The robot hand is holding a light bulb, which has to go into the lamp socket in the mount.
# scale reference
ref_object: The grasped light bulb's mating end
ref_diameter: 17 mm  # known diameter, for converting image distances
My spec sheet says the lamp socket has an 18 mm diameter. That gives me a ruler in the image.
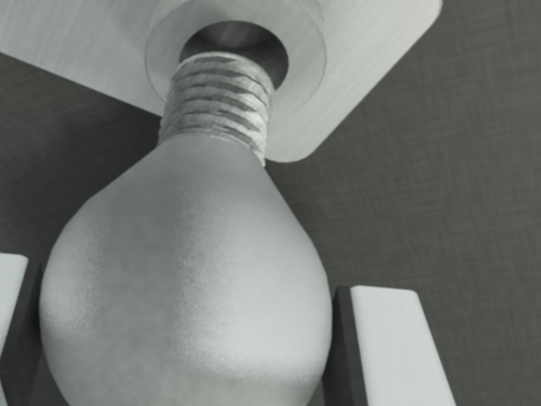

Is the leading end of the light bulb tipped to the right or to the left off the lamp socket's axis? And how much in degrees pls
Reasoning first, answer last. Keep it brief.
Leading end at x=222, y=84
50 mm back along its center line: x=167, y=394
If it were straight, that would be at x=203, y=374
The difference has a component of 36.9 px to the left
At about 8.67 px/mm, that's 36.9 / 8.67 = 4.3 mm
Its tail end leans asin(4.3 / 50) = 5° that way, so its leading end points to the right
=> right, 5°
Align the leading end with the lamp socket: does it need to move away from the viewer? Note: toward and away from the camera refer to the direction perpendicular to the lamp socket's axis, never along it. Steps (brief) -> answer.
Leading end at x=222, y=84, lamp socket at x=233, y=65
Gap along the axis ≈ 3.8 mm
Pushed straight in, it lands at x=223, y=70
Its miss has a component of 5.1 px away from the viewer
Scale that way ≈ 4.7 px/mm
Offset = 5.1 / 4.7 = 1.1 mm
=> no
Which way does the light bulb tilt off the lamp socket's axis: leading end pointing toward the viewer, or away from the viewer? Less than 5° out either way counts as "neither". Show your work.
If it were straight, the light bulb would be seen about 40° from end-on
It's seen about 49° from end-on
Its tail end leans 49 - 40 = 9° away from the viewer, so its leading end points toward the viewer
=> toward
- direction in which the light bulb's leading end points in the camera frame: [0.22, -0.79, 0.57]
